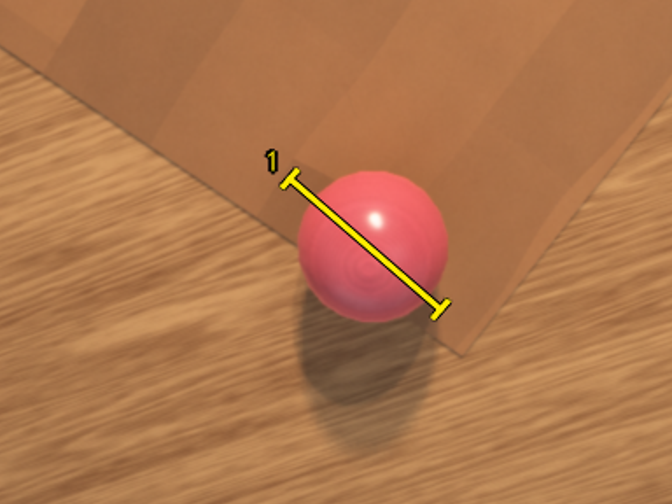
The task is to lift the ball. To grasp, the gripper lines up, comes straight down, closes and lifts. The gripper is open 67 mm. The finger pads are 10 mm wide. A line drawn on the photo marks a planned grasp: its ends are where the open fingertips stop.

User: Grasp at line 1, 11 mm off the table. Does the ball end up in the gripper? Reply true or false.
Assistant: true
